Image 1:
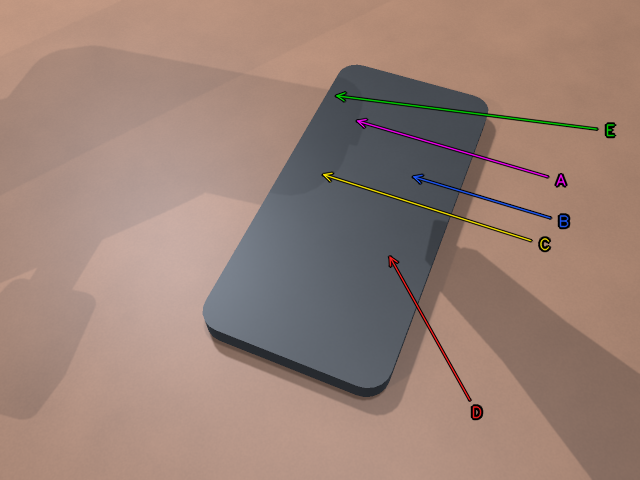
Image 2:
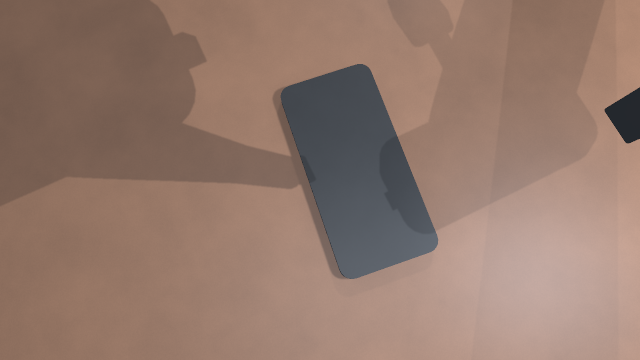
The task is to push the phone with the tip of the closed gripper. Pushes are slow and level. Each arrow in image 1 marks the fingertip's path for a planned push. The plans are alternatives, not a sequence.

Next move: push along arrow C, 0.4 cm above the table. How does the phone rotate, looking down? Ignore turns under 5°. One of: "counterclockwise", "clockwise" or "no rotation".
counterclockwise

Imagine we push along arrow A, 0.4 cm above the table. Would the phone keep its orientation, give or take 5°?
No.

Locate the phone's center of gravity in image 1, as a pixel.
(360, 204)
